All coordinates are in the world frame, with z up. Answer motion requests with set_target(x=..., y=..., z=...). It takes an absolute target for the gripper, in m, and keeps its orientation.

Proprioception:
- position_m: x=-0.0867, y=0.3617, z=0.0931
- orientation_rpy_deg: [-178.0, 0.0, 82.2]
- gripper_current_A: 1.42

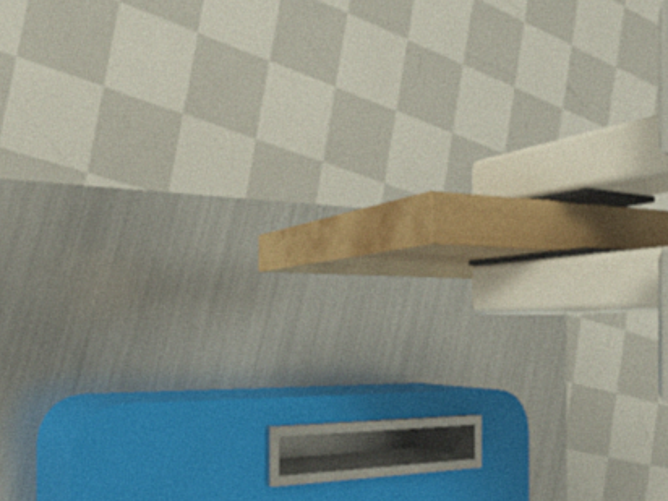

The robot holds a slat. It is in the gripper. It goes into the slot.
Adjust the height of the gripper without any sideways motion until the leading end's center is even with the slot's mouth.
set_target(x=-0.0867, y=0.3617, z=0.0838)

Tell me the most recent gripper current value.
1.42 A
